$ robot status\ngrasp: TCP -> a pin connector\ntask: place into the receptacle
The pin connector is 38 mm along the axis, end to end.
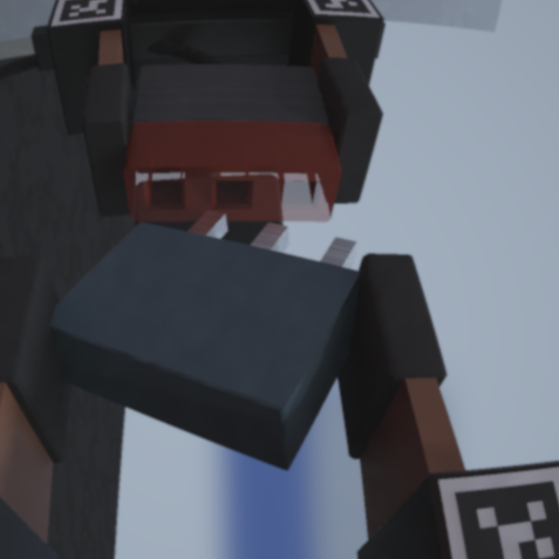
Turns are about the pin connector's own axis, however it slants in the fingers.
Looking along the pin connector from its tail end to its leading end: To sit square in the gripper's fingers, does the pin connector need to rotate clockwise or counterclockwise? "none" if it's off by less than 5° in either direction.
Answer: clockwise

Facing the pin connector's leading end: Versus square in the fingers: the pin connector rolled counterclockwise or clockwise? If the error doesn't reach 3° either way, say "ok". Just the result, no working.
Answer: clockwise

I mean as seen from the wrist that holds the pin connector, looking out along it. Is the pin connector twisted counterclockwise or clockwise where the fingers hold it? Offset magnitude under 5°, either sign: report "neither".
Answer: counterclockwise

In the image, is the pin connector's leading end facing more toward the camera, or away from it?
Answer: away
